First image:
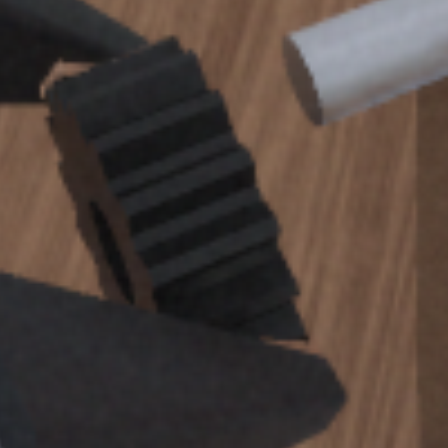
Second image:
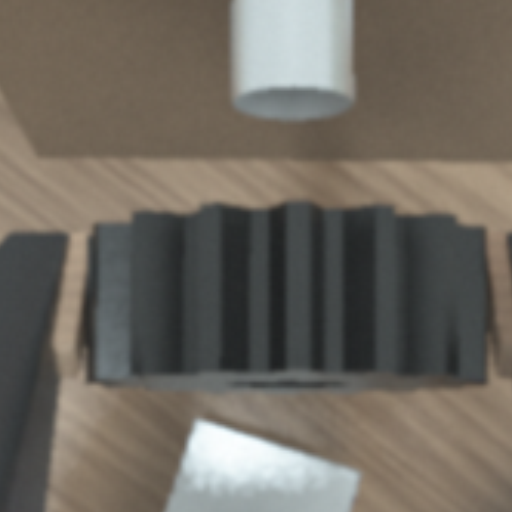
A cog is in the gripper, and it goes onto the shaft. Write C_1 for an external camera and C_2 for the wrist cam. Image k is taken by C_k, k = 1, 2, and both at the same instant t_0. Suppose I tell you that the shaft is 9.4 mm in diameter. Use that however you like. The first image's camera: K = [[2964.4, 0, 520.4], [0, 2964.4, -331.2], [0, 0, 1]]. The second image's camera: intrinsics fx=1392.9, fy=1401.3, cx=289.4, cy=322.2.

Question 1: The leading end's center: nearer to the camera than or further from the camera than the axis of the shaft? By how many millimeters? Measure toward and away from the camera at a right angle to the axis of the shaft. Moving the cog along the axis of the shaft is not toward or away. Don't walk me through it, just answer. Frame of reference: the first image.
further, 11.7 mm
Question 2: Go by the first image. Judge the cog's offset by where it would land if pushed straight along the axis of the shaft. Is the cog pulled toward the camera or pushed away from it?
pushed
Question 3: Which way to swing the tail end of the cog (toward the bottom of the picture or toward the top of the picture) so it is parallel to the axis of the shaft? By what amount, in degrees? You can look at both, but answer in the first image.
up, 1 degree
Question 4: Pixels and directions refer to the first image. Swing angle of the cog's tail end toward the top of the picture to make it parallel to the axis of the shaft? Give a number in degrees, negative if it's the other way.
1
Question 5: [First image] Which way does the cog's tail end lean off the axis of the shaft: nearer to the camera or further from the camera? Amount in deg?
further, 1 degree
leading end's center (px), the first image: (233, 201)
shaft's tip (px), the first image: (301, 81)
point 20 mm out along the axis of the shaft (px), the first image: (109, 157)
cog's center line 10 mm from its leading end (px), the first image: (140, 240)
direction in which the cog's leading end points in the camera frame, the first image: [0.89, -0.33, 0.33]
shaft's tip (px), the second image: (292, 103)
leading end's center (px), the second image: (287, 237)
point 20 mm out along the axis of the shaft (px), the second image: (293, 357)
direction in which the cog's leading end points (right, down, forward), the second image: [0.00, -1.00, 0.10]
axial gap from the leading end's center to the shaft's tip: 8.0 mm
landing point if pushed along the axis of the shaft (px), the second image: (287, 147)
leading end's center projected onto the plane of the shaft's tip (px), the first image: (307, 171)
